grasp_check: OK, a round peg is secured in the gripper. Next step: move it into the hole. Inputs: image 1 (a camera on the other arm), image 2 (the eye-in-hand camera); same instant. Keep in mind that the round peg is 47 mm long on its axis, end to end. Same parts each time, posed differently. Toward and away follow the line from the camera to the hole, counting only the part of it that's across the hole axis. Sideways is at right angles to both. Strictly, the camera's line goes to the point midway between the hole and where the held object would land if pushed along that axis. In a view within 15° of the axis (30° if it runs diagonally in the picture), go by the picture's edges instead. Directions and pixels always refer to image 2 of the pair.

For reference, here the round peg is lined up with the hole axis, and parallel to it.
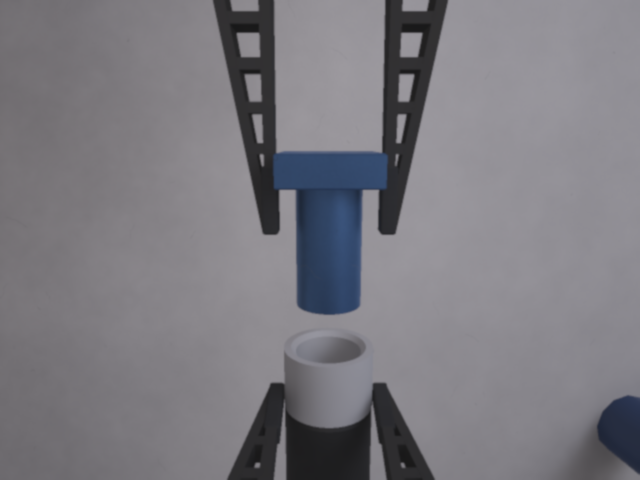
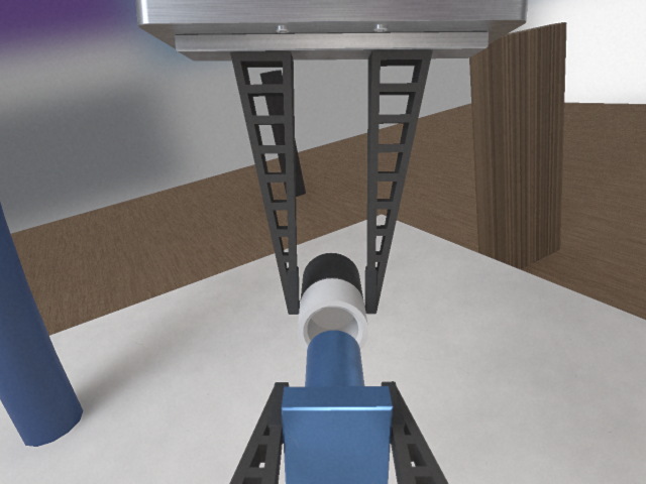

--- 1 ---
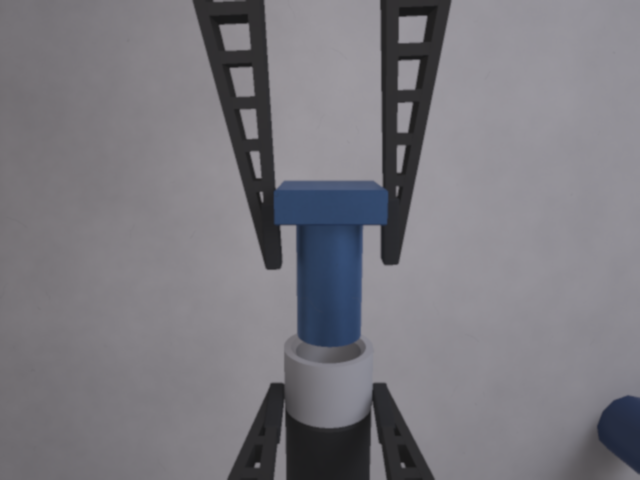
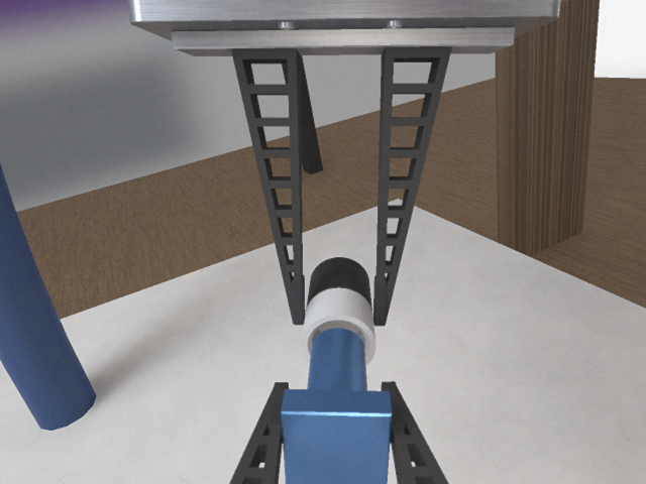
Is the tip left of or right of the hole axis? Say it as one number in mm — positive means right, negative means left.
-0.2
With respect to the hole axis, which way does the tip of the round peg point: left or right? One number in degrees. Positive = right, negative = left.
0
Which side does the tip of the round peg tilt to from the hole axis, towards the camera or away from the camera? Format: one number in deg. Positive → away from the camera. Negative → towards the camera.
0
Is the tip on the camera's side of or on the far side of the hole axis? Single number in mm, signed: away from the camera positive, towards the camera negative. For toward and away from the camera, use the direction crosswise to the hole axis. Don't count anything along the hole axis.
-2.1
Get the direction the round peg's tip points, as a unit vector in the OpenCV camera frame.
[0.04, -0.41, 0.91]

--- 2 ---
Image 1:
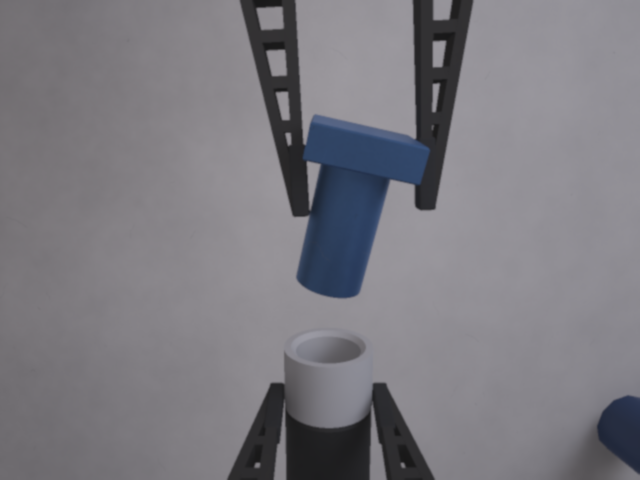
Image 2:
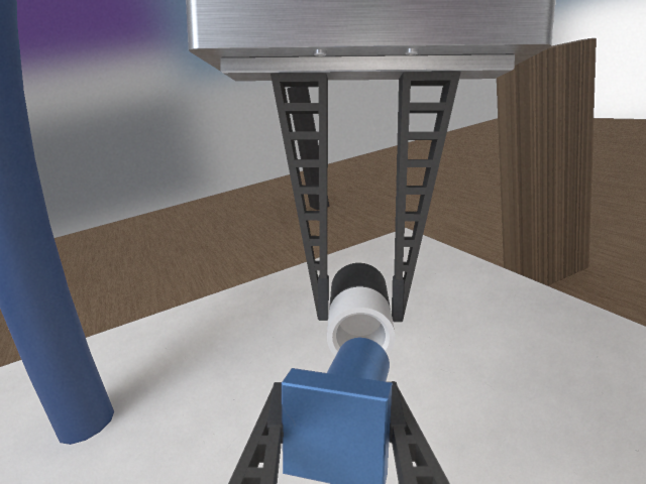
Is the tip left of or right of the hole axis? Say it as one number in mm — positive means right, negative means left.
0.3
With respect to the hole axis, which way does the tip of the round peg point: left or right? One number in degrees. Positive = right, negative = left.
12
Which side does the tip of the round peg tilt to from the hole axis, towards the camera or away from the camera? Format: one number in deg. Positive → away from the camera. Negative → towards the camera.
8
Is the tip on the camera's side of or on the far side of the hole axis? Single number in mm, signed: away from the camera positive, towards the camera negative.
-3.0
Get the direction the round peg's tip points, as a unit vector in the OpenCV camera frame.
[0.27, -0.21, 0.94]

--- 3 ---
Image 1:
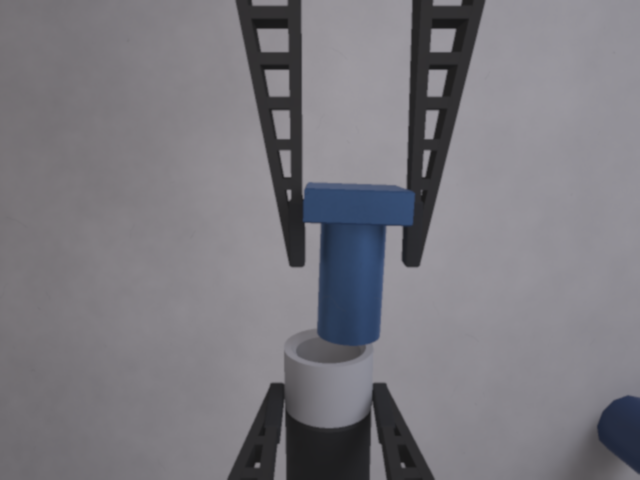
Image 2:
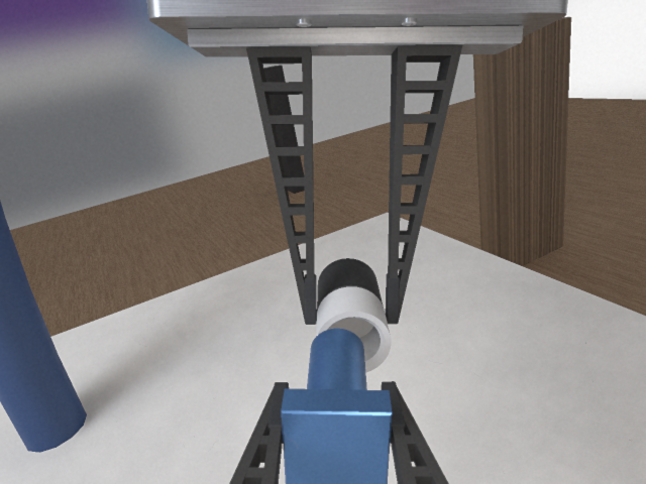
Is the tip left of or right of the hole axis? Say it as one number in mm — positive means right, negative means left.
-6.4
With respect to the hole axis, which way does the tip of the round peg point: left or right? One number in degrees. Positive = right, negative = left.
2
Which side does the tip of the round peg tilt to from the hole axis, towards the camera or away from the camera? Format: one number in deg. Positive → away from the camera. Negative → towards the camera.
-2
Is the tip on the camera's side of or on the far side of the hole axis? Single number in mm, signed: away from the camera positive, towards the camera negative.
-0.5
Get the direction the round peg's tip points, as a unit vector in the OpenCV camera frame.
[0.04, -0.40, 0.91]

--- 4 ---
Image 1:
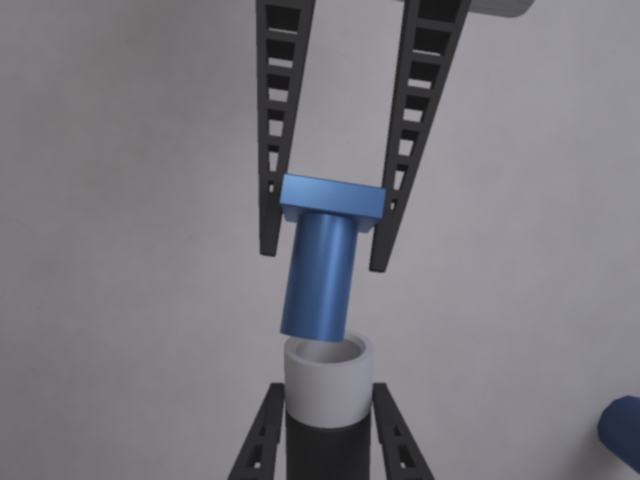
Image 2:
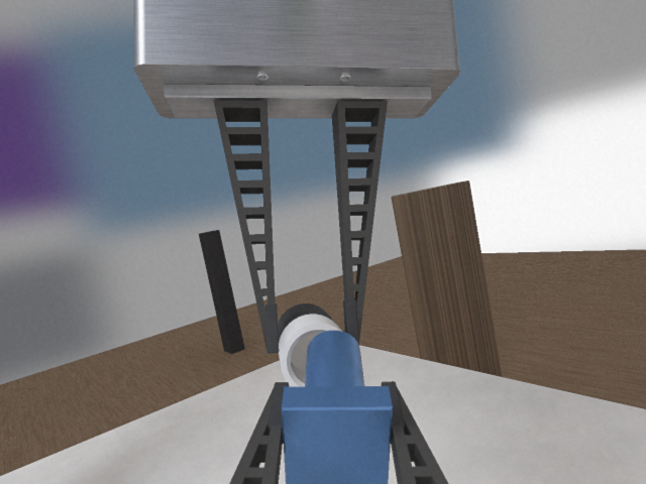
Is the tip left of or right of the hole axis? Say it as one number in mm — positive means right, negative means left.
6.6
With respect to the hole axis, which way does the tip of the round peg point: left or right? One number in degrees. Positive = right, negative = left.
16
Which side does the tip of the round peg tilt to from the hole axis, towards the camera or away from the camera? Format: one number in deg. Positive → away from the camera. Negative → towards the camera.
-14
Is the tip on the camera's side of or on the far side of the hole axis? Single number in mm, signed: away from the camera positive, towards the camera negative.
-1.1
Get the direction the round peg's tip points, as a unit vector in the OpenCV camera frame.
[0.00, -0.36, 0.93]

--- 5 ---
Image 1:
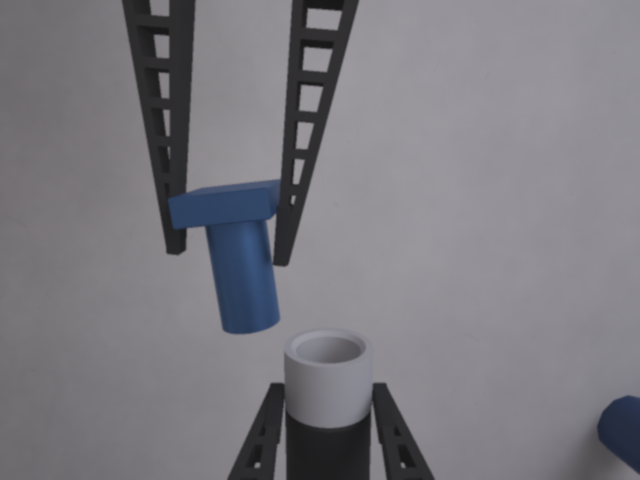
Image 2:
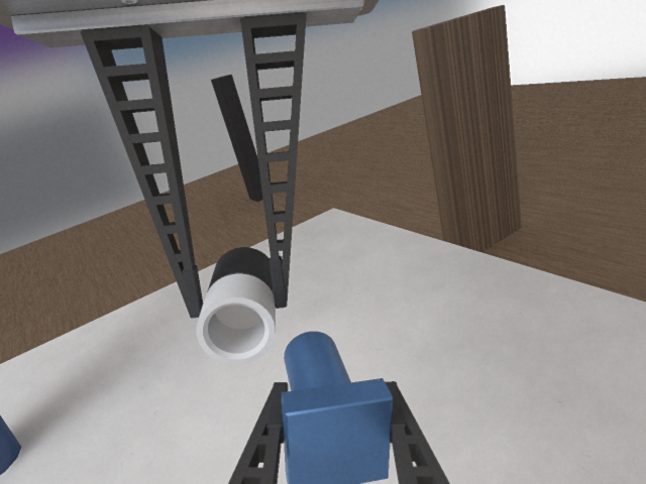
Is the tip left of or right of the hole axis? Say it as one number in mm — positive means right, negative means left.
28.1
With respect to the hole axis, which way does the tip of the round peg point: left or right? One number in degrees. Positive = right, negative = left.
-7
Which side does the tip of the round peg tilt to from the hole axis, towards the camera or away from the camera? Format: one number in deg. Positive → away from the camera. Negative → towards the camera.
1
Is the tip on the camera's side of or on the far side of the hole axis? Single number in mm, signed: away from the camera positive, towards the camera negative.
7.9
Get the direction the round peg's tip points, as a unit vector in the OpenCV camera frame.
[-0.20, -0.35, 0.92]
